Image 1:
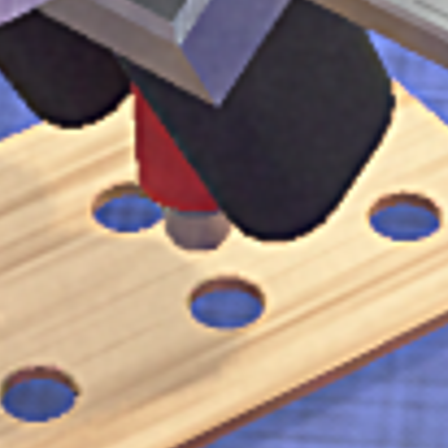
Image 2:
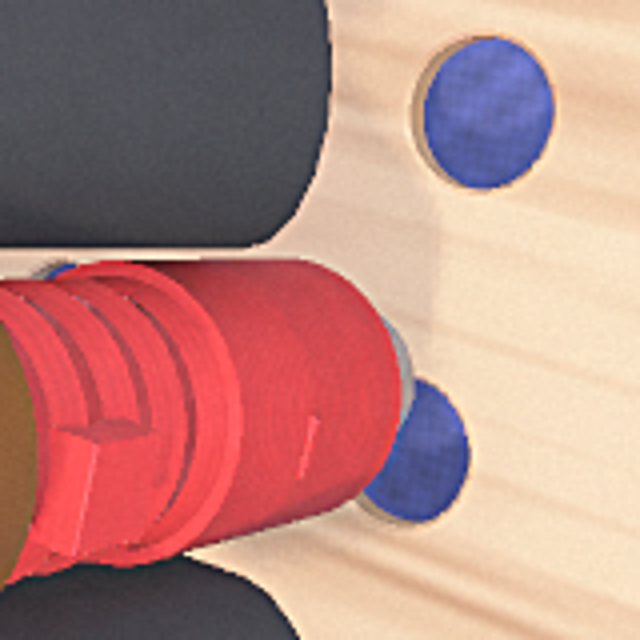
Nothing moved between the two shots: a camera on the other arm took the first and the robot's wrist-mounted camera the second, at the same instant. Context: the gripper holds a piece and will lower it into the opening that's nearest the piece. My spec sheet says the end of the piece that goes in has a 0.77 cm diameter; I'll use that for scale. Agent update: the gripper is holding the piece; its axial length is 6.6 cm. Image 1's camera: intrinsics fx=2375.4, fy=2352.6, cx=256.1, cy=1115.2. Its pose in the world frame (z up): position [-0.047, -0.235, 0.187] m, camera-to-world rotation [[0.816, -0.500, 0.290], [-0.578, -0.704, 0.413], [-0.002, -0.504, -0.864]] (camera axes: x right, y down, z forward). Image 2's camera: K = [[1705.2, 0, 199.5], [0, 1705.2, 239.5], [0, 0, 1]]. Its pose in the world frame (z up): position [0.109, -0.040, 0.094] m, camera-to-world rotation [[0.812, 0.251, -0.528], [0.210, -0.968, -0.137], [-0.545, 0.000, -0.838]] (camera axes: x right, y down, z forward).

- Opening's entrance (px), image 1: (226, 301)
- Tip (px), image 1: (198, 233)
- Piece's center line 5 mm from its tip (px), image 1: (197, 194)
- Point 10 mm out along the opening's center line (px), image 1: (225, 226)
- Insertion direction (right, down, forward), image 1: [0.00, 0.50, 0.86]
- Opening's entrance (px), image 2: (397, 450)
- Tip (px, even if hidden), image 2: (359, 376)
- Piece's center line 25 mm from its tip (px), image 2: (70, 418)
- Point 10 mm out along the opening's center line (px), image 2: (309, 471)
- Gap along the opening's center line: 6.1 mm
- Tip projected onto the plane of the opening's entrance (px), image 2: (411, 369)
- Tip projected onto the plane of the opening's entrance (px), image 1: (200, 278)

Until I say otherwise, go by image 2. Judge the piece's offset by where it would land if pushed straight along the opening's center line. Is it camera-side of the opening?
Yes.

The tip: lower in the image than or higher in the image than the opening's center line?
Higher

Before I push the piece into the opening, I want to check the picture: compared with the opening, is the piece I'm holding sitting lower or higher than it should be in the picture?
higher

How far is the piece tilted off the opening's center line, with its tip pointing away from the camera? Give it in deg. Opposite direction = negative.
0
